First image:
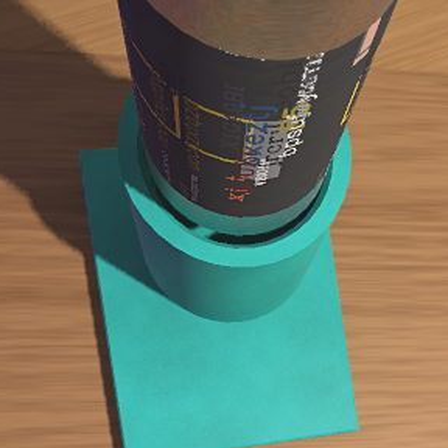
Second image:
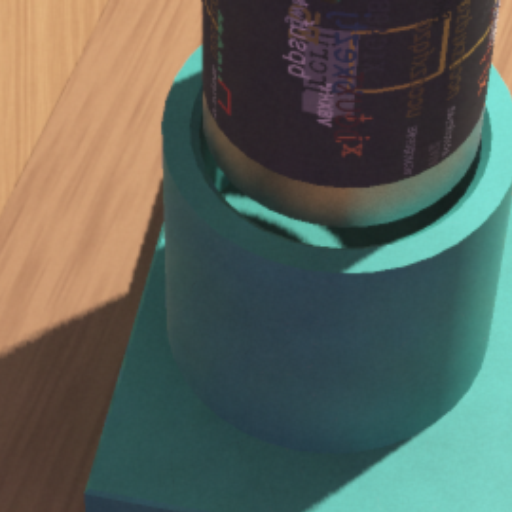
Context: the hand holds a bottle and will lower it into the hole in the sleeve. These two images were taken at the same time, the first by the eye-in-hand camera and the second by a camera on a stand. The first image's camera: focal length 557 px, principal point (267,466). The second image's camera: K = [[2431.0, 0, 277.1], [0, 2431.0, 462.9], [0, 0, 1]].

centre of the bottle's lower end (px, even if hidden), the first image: (237,146)
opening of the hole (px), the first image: (237,150)
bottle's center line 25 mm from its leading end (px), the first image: (242,96)
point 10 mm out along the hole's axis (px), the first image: (239,132)
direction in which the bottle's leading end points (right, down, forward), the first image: [-0.11, 0.01, 0.99]
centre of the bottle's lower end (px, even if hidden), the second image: (341,122)
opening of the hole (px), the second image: (341,129)
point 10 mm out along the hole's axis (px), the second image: (343,99)
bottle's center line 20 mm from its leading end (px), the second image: (345,60)
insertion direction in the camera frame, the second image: [-0.02, 0.54, 0.84]
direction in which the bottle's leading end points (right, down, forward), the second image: [-0.02, 0.54, 0.84]
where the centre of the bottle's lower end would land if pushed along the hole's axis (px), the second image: (341,129)
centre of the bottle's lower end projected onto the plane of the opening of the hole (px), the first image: (237,150)
